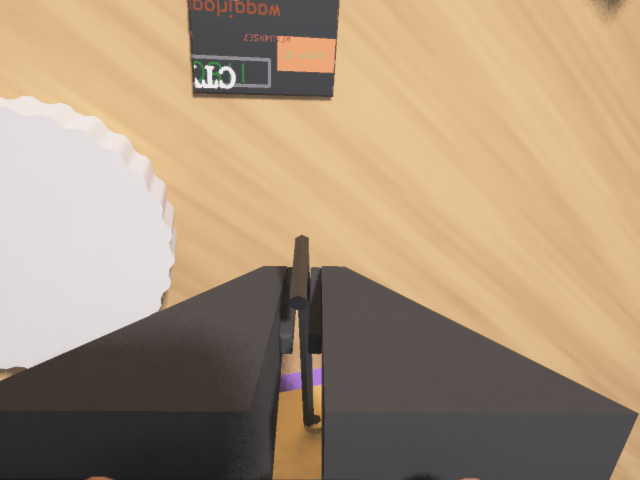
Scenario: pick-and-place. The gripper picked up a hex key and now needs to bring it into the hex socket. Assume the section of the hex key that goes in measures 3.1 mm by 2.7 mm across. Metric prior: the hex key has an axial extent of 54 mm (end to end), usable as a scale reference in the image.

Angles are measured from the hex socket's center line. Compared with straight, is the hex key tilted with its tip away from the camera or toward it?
It's tilted with its tip away from the camera.

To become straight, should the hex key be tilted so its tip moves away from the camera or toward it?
It should be tilted so its tip moves toward the camera.

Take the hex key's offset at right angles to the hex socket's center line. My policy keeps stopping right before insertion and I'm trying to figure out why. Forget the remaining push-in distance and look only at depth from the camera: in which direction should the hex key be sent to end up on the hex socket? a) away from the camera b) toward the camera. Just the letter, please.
a

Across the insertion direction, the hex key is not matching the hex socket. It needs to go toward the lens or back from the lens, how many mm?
Back from the lens, 1.0 mm.

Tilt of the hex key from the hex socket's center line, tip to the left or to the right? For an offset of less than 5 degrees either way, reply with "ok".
ok

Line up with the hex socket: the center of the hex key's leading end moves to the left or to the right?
right

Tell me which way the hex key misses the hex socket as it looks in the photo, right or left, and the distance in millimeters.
Left, 1.6 millimeters

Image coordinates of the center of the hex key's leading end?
(308, 422)

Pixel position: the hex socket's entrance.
(315, 419)

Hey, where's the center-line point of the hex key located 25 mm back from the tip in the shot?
(305, 348)

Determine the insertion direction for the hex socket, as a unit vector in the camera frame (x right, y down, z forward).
[0.01, 0.90, 0.44]

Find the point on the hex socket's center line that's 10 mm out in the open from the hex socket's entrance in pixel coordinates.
(314, 390)

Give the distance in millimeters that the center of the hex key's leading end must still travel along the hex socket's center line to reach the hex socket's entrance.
0.2 mm

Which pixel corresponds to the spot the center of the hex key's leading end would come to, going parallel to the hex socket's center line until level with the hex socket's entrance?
(308, 422)

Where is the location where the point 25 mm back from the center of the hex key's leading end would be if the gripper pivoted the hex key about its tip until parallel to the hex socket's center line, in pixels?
(306, 344)

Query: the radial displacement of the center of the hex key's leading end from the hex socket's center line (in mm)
1.9
